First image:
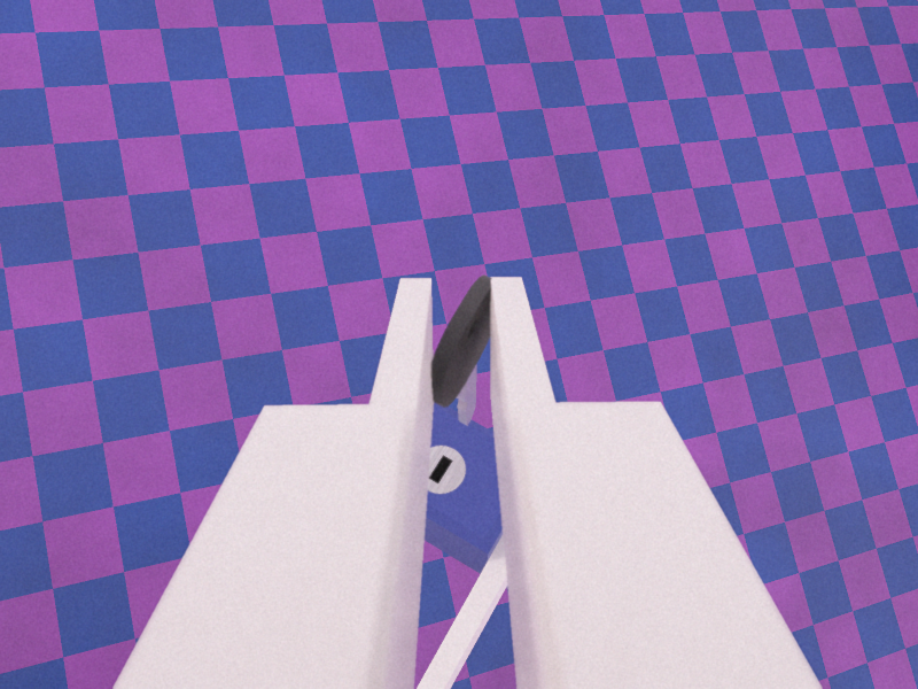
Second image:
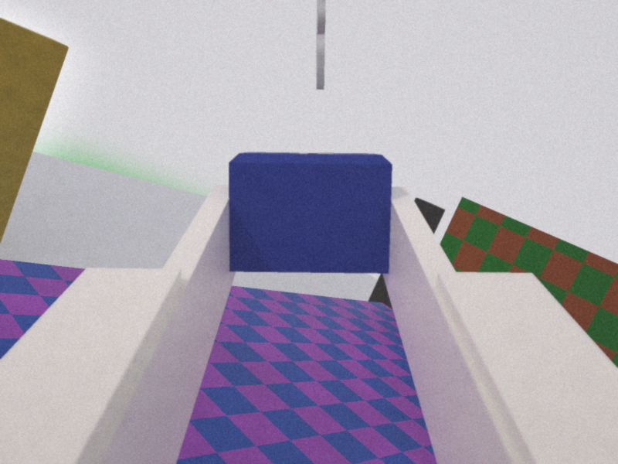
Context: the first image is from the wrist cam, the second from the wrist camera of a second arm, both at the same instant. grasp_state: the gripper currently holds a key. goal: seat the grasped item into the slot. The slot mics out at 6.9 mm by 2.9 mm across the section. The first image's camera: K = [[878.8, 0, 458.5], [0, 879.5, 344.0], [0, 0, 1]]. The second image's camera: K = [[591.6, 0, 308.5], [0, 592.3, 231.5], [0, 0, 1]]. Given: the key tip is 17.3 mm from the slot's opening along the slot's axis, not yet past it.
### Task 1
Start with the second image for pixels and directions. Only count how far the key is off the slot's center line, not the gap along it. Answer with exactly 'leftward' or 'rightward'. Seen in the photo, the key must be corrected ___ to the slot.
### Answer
leftward
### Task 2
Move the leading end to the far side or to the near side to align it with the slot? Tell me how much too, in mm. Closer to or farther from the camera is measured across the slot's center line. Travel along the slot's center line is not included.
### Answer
8.3 mm to the near side
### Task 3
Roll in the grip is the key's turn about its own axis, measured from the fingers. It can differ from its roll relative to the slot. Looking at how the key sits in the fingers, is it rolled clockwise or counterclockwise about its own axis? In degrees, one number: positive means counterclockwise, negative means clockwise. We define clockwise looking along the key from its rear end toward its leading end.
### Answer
-28
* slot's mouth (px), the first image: (440, 469)
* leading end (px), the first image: (465, 420)
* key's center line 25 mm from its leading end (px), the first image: (465, 376)
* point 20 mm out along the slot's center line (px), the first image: (438, 441)
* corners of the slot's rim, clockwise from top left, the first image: (443, 454), (453, 460), (438, 484), (428, 478)
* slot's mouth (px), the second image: (311, 153)
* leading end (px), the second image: (320, 89)
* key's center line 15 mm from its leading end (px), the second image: (320, 32)
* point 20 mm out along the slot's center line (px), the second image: (312, 75)
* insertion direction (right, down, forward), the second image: [-0.01, 0.99, 0.15]
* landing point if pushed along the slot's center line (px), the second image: (319, 153)
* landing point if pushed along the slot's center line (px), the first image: (465, 445)
